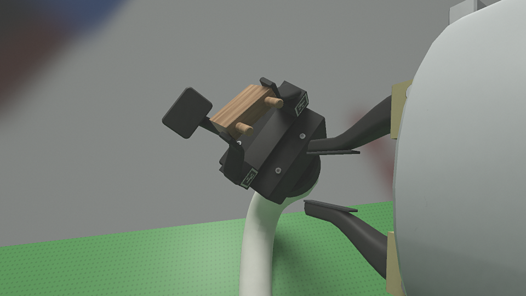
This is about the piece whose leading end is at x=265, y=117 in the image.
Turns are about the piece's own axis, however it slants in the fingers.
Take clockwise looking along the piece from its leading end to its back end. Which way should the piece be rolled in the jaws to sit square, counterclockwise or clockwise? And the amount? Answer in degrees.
Counterclockwise, 13°
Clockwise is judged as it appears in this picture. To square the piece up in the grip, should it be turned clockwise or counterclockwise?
Counterclockwise
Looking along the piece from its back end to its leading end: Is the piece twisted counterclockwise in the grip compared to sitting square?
Yes
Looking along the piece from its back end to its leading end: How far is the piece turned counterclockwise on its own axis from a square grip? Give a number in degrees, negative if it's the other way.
13
